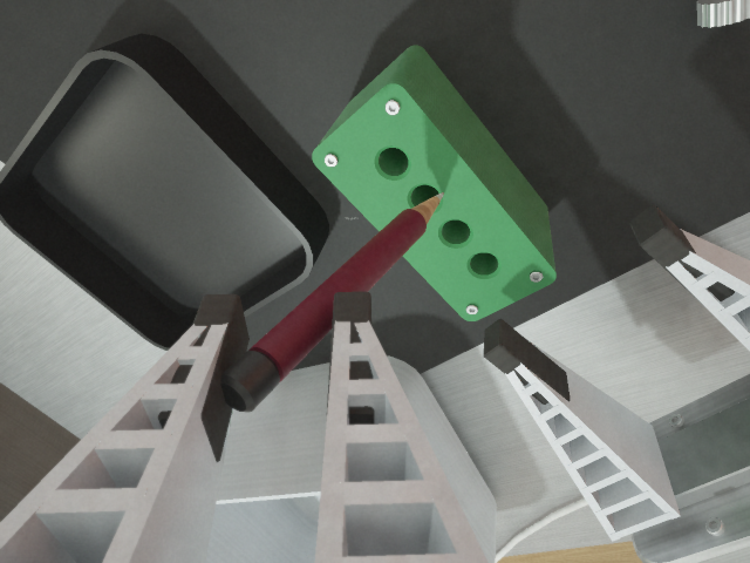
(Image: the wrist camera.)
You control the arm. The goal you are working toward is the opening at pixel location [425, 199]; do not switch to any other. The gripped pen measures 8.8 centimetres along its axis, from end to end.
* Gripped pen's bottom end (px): [443, 193]
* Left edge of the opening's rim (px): [410, 196]
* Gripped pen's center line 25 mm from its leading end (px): [403, 232]
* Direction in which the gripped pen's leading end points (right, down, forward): [0.50, -0.51, 0.70]
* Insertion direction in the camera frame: [0.20, -0.60, 0.78]
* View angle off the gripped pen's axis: 34.3°

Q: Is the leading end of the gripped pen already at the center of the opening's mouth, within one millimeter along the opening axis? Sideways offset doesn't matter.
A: Yes
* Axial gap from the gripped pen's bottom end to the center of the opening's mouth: 0 mm
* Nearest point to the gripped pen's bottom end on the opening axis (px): [425, 200]
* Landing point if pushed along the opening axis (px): [443, 193]

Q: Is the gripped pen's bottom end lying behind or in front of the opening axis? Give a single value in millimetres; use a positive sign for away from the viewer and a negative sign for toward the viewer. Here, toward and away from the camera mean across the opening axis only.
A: -3

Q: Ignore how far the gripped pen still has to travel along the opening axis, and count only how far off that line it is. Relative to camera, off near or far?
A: Near

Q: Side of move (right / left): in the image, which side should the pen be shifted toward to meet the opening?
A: Left

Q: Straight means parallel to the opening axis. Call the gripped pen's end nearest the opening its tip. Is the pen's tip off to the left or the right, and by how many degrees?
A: The right, 18.7°

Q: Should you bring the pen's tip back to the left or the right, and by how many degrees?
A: The left, 18.7°
